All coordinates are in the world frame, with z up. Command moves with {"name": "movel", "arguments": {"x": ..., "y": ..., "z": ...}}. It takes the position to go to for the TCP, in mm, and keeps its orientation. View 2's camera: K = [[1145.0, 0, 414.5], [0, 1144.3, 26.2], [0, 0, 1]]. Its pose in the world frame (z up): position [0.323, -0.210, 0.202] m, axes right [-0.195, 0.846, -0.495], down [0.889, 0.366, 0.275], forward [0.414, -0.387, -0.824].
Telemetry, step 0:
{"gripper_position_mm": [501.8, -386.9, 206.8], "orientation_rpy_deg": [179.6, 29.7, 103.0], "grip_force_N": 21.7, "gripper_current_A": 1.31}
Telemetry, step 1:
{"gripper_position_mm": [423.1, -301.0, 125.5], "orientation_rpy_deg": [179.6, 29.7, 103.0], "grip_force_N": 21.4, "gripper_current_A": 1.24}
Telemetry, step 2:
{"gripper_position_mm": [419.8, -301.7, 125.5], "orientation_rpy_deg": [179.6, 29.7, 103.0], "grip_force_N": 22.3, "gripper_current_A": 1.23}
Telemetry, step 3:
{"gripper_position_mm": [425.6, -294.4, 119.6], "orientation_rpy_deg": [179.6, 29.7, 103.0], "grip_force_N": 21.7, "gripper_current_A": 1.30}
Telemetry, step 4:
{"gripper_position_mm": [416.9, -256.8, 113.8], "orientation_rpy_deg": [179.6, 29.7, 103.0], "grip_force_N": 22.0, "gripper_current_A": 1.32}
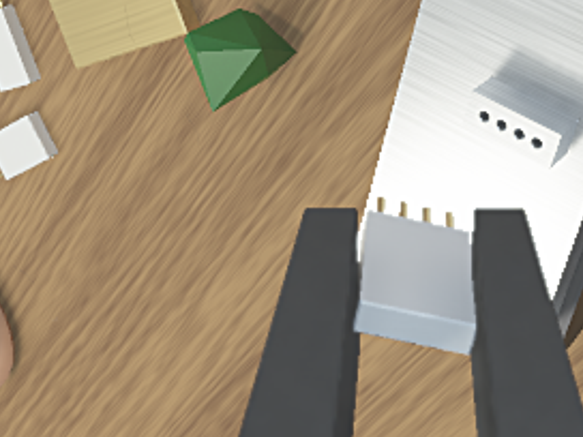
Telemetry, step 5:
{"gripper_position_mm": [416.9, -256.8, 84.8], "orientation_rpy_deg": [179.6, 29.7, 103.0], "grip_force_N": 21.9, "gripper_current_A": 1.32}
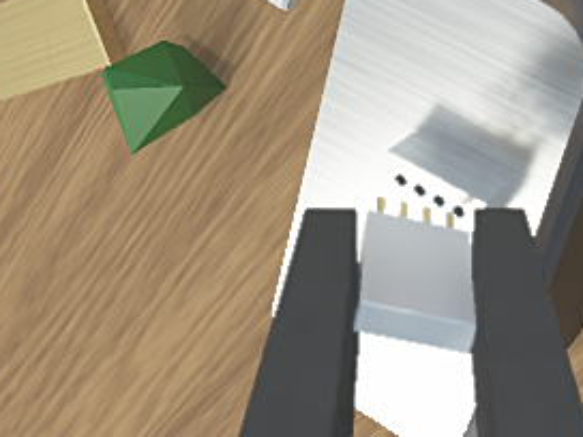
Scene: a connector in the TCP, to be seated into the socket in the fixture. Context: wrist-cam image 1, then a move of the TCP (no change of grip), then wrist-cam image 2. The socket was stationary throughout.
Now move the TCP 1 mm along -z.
{"name": "movel", "arguments": {"x": 416.9, "y": -256.8, "z": 83.8}}

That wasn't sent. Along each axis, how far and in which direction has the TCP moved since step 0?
[-84.9, 130.1, -122.0]

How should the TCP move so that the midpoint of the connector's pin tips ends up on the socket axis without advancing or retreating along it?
{"name": "movel", "arguments": {"x": 416.9, "y": -256.8, "z": 84.8}}
